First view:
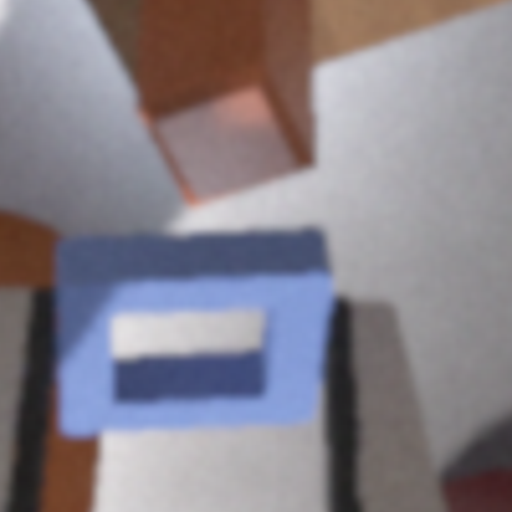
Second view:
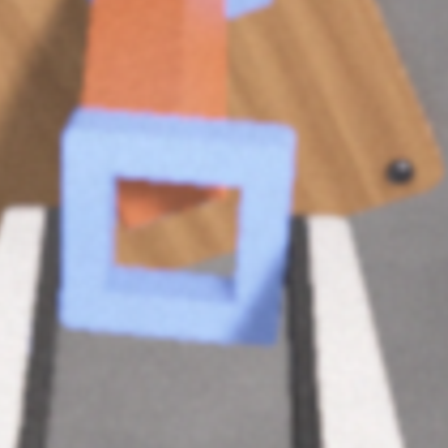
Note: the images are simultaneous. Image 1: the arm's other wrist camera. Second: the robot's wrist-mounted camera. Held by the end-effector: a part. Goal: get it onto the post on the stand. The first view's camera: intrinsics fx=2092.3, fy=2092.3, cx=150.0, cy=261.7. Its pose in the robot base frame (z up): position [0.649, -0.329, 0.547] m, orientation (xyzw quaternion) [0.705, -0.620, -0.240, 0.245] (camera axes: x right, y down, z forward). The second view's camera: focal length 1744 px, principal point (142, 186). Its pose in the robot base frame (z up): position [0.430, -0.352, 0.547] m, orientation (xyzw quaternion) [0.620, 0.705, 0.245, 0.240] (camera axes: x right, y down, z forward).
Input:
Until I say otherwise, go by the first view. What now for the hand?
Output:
Swing the part's back end 6° left and 13° closer to the camera, pivoting on its leading end. Twist it 25° counterclockwise, as seen from its back end. Move the part 2.9 mm right and 6.7 mm closer to the camera. Then slide it straight on.

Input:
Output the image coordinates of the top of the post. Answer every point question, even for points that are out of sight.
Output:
(227, 147)

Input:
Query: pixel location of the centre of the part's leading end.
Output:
(187, 308)

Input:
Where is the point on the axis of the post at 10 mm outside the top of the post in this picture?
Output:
(226, 223)

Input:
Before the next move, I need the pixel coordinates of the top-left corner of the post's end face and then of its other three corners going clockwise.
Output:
(154, 123), (257, 87), (299, 170), (198, 203)

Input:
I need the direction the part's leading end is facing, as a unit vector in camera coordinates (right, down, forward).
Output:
[-0.07, -0.80, 0.60]

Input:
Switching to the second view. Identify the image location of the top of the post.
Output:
(152, 183)

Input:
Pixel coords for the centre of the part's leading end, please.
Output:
(178, 216)

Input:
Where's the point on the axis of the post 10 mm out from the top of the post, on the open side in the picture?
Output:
(149, 249)

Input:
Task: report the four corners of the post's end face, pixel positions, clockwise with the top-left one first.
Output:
(93, 165), (174, 138), (210, 201), (130, 227)

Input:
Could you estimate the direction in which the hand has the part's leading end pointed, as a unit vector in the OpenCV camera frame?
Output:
[0.14, -0.45, 0.88]

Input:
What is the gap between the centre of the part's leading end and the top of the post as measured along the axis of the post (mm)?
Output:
12.6

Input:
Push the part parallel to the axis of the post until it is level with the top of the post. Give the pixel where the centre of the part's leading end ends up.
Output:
(181, 133)

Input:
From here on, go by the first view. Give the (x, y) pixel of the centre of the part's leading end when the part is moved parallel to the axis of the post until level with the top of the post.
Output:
(190, 209)

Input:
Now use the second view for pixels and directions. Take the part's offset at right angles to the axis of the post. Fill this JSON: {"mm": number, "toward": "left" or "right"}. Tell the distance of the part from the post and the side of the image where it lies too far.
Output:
{"mm": 2.8, "toward": "right"}

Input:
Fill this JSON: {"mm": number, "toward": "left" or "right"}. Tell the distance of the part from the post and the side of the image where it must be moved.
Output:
{"mm": 2.8, "toward": "left"}
